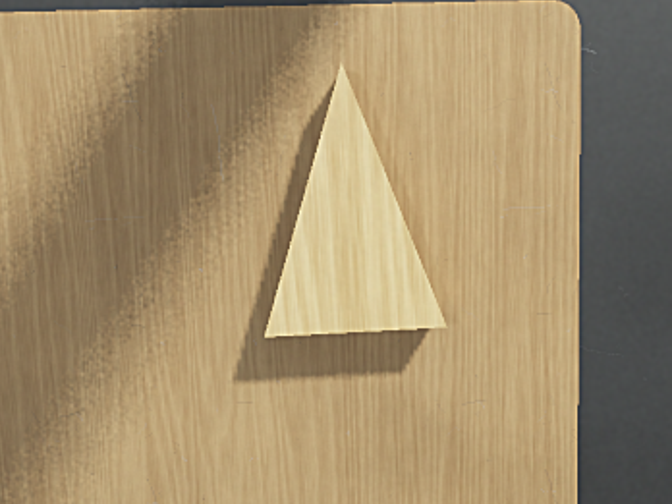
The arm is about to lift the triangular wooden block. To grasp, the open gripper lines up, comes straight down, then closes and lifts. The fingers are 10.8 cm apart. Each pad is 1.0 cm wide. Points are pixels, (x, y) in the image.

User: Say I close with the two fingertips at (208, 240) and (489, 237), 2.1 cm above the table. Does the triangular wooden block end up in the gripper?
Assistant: Yes
